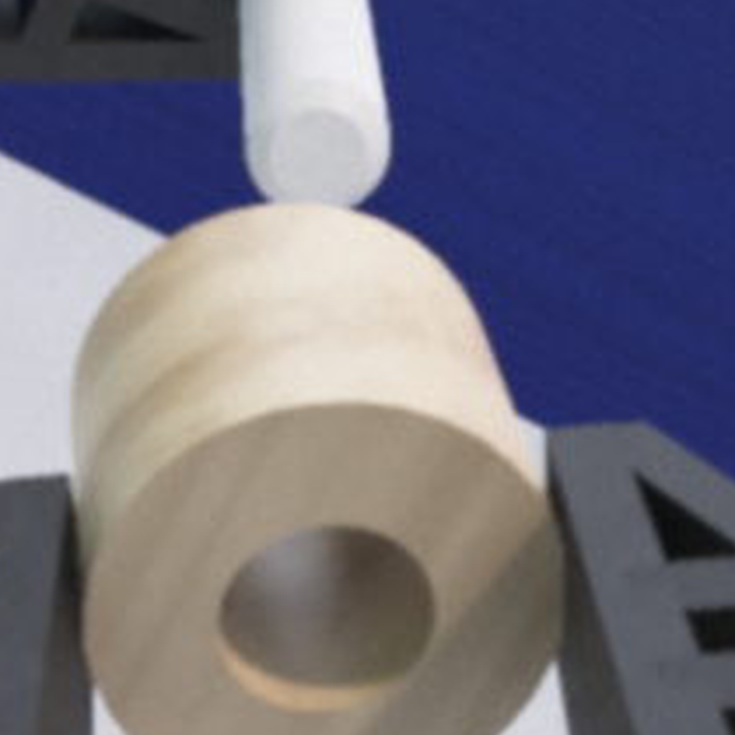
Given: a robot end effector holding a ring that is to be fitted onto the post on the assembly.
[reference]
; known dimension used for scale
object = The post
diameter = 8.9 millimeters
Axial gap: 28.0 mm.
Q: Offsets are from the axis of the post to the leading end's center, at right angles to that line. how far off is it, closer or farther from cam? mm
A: farther, 1.6 mm

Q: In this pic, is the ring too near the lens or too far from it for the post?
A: Too far

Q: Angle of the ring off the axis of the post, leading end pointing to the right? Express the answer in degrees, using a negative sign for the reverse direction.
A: -4

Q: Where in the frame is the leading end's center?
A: (279, 403)

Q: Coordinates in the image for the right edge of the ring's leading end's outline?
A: (488, 375)

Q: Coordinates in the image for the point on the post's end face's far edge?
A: (322, 203)

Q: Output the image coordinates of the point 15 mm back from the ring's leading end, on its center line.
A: (312, 553)

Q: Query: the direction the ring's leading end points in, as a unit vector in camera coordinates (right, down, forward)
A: [-0.07, -0.63, 0.77]

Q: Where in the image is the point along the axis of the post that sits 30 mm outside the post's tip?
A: (343, 387)

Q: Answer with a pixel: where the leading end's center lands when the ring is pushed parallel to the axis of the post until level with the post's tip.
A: (266, 187)

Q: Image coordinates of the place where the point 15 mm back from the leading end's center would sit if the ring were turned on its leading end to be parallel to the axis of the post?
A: (289, 555)
